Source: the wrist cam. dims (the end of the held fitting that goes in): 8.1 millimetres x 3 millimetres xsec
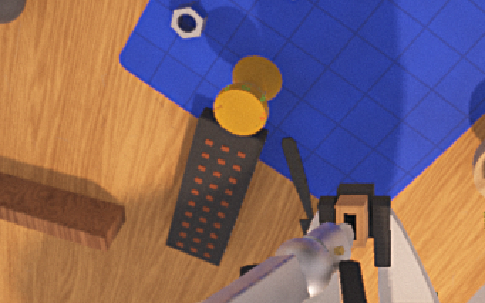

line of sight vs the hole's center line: 20.7°
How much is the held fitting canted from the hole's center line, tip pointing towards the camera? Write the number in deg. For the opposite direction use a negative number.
11.7
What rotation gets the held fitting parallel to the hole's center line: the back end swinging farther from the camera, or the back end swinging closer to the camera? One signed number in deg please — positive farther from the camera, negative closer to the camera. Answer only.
-11.7
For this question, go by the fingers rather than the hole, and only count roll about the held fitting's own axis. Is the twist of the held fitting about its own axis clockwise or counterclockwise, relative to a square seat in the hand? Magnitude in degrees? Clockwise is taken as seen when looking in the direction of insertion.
21.0° counterclockwise
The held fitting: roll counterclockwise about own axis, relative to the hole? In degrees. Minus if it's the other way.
18.8
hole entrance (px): (350, 227)
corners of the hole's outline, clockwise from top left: (343, 213), (355, 213), (356, 240), (344, 240)
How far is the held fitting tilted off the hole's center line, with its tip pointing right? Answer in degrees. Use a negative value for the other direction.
18.8
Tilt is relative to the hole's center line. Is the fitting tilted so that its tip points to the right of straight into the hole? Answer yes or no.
yes
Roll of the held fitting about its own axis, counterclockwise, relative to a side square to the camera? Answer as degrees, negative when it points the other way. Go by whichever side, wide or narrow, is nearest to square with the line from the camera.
-22.6
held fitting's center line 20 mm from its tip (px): (317, 256)
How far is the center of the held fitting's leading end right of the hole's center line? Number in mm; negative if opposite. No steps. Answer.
0.7
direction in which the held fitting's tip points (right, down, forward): [0.60, -0.21, 0.77]
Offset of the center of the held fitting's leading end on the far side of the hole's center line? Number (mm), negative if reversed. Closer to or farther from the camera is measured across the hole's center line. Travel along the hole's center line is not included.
-3.1
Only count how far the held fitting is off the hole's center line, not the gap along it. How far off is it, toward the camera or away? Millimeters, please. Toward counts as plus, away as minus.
+3.1 mm
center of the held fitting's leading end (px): (351, 230)
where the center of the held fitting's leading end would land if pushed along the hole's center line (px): (355, 219)
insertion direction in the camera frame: [0.28, -0.14, 0.95]
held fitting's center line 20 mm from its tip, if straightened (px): (342, 254)
